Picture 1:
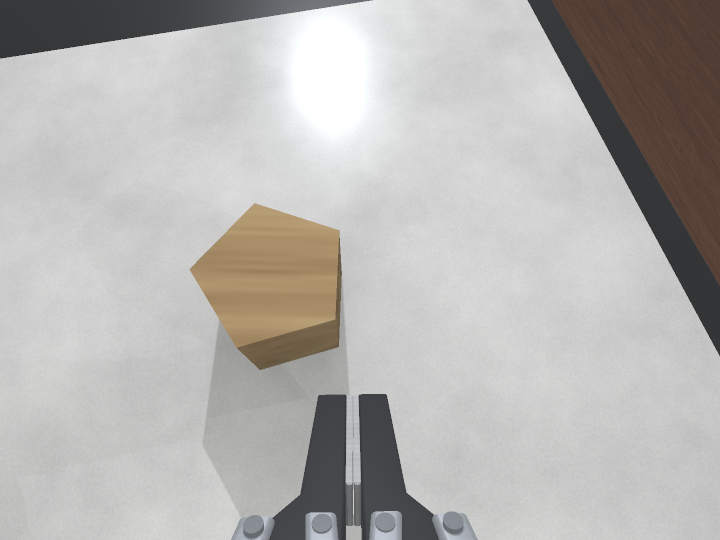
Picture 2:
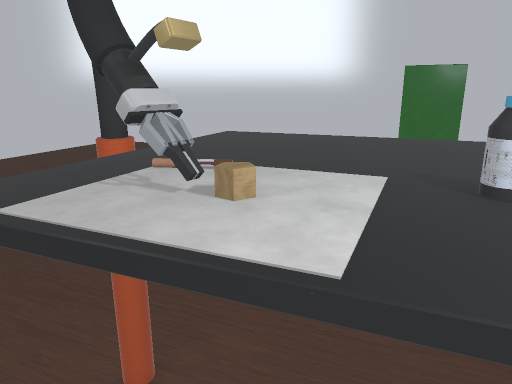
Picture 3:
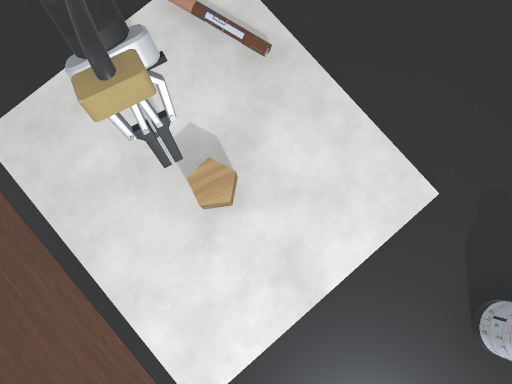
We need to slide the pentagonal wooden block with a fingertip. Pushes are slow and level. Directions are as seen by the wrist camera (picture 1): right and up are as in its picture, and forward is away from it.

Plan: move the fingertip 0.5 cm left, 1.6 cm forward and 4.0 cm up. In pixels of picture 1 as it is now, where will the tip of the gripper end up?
[340, 289]

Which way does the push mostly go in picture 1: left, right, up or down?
up

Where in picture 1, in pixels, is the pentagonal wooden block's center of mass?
[280, 291]

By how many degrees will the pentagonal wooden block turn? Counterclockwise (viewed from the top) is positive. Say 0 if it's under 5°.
31
